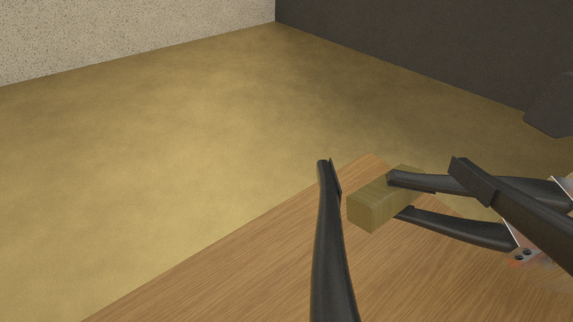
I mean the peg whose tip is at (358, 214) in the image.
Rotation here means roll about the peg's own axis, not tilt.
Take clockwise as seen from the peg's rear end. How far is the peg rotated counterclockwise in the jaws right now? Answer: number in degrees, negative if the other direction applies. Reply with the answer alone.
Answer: -23
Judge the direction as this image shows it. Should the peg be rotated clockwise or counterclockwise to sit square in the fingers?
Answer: clockwise
